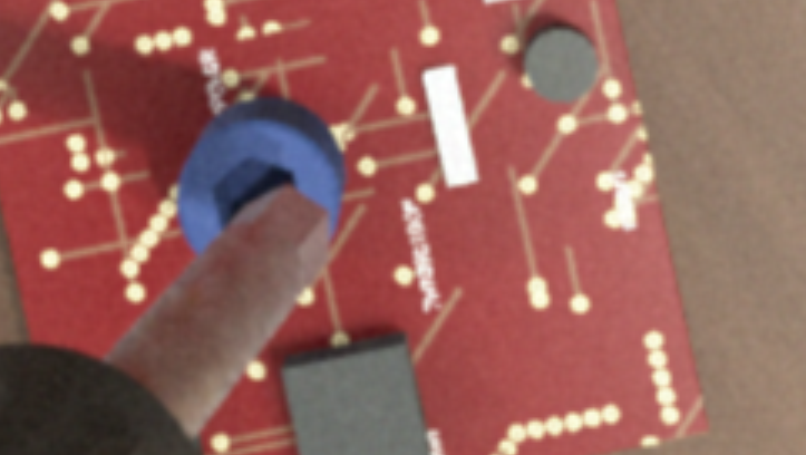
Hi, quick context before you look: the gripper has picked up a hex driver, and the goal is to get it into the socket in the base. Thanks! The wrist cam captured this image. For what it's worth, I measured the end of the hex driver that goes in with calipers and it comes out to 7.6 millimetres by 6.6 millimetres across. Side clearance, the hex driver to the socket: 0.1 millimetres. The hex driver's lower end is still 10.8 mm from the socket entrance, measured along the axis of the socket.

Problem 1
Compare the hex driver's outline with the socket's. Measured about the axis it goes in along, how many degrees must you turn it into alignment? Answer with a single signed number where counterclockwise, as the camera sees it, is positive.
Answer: +13 degrees
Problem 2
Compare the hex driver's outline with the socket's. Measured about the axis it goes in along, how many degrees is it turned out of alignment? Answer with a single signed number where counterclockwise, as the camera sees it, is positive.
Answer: -13 degrees
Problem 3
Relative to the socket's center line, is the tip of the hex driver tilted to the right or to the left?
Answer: Right
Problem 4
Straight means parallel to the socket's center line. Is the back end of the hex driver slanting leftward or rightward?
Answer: It slants leftward.
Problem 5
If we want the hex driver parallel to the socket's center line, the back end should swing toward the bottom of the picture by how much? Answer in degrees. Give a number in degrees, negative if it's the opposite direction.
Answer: -3
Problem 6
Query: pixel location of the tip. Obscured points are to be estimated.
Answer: (289, 230)
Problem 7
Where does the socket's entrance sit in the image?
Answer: (257, 202)
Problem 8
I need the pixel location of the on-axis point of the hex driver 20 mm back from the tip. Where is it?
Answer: (213, 320)
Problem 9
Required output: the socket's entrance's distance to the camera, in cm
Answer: 19.7 cm
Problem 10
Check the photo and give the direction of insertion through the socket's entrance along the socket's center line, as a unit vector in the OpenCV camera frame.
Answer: [0.03, -0.03, 1.00]
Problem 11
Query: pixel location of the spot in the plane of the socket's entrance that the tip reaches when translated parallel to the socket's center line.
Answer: (299, 196)
